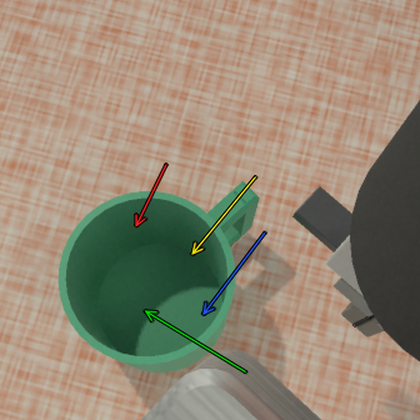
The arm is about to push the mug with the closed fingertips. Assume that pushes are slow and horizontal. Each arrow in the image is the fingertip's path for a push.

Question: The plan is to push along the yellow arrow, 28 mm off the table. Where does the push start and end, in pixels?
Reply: From [255, 177] to [192, 253]

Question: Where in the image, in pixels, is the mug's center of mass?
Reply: [163, 287]

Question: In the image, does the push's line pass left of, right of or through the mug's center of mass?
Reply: Through it

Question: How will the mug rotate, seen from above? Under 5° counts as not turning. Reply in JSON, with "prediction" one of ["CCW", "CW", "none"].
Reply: {"prediction": "none"}
